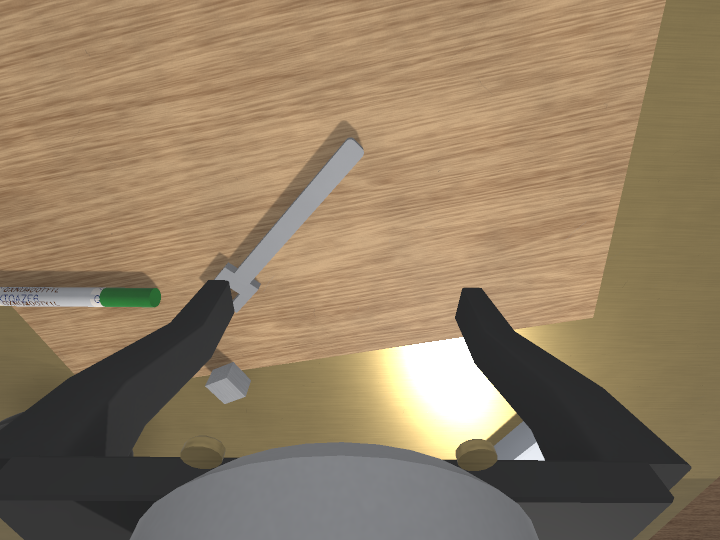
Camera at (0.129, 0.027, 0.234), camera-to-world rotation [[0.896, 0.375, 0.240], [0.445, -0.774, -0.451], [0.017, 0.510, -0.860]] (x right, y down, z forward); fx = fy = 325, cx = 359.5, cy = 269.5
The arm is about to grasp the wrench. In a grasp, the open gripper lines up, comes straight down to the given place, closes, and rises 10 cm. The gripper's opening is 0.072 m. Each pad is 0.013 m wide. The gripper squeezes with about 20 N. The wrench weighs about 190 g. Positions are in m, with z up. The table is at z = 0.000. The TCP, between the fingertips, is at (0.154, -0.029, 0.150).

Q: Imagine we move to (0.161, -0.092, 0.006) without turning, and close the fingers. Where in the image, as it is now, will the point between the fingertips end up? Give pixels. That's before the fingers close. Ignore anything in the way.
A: (324, 254)

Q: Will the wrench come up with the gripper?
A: No.

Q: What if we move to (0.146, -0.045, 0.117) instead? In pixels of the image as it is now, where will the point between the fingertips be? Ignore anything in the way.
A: (316, 276)

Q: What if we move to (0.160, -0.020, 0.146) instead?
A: (377, 280)
